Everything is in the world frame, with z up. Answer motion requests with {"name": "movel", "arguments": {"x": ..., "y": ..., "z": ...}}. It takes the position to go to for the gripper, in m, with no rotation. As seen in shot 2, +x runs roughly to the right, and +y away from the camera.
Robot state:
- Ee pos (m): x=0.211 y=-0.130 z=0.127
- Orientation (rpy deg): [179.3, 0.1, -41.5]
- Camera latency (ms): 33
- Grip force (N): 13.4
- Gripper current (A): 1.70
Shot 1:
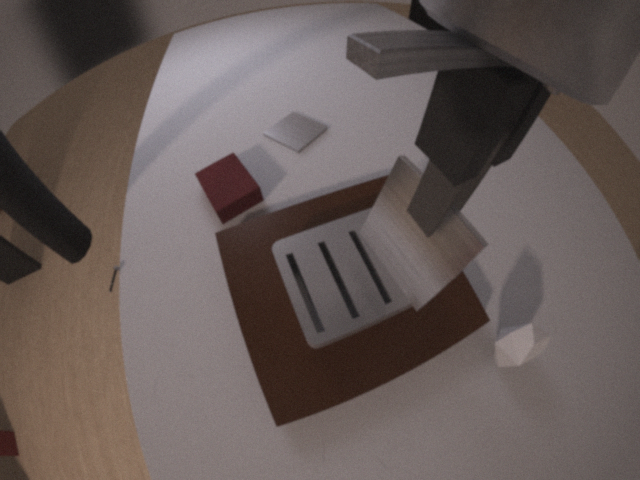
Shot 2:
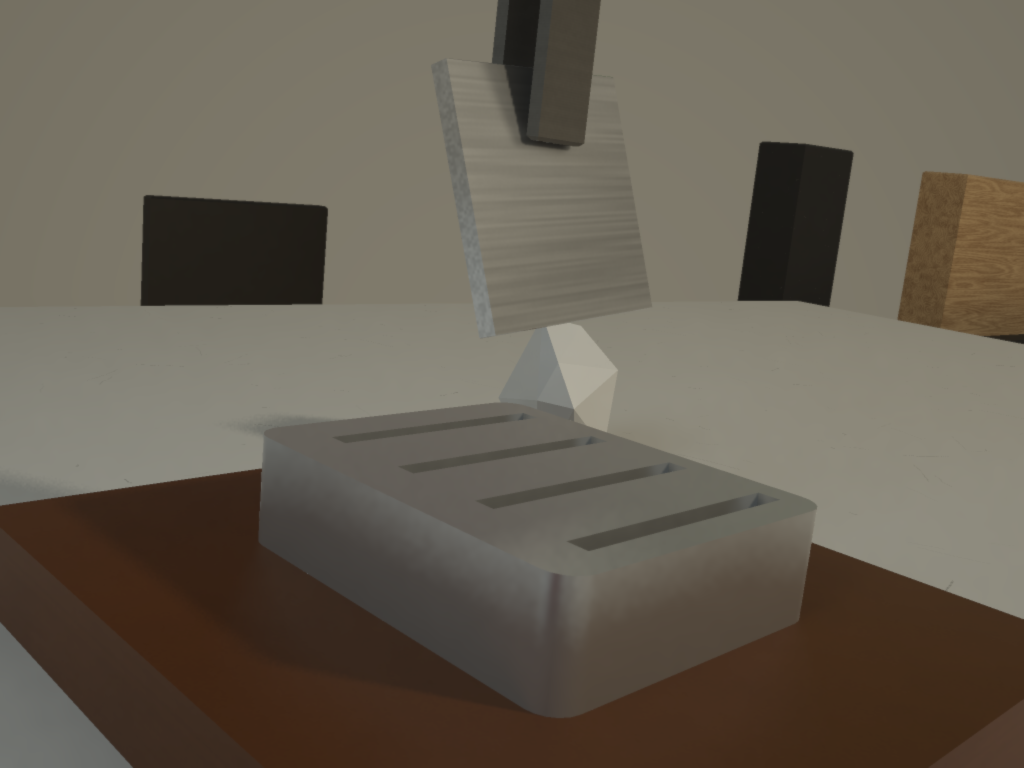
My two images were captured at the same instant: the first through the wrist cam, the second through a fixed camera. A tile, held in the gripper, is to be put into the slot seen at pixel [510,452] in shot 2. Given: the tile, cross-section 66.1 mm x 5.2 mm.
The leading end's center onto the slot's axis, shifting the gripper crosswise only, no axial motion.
{"name": "movel", "arguments": {"x": 0.198, "y": -0.142, "z": 0.127}}
